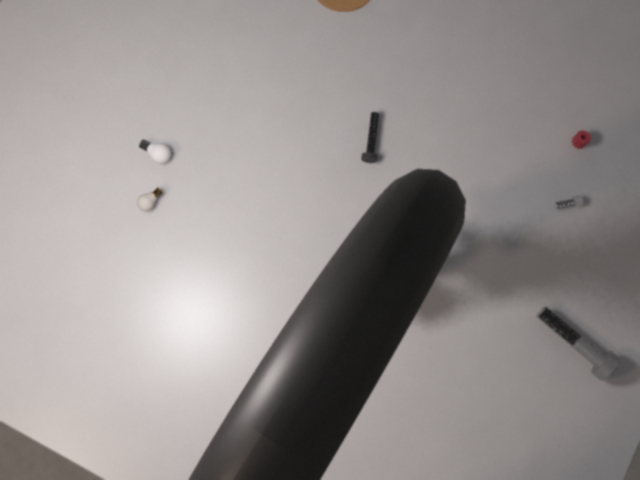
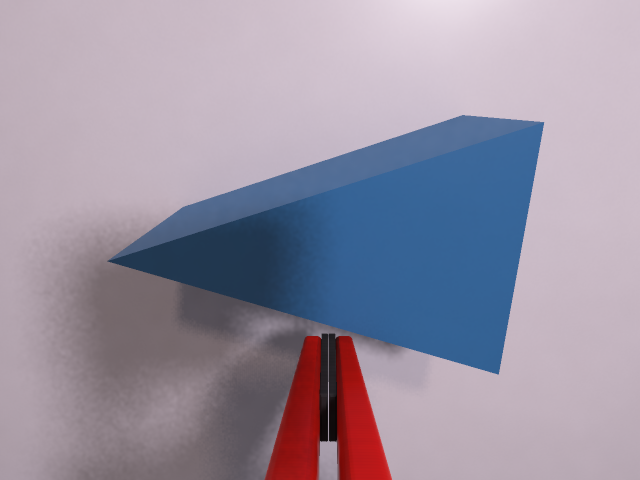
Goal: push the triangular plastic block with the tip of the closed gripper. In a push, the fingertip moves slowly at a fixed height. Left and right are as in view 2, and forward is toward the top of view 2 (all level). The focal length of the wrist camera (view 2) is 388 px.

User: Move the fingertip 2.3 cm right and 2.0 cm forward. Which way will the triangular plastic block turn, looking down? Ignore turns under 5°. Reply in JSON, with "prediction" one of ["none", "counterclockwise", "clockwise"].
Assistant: {"prediction": "counterclockwise"}

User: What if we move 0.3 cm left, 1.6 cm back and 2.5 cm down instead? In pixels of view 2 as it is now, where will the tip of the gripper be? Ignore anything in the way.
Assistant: (319, 347)
